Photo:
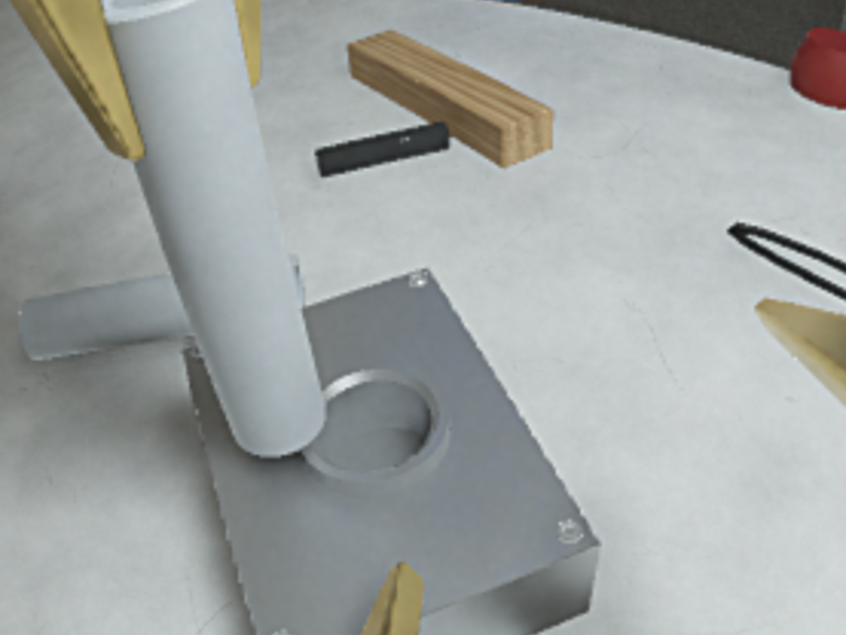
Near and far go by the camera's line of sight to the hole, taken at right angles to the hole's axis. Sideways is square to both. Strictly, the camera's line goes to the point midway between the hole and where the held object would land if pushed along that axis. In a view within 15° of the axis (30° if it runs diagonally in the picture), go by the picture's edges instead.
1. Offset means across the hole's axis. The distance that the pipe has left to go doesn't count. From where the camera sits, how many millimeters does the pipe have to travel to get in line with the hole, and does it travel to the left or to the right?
22.6 mm, to the right

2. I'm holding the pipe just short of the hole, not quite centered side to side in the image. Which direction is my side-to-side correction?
Rightward.
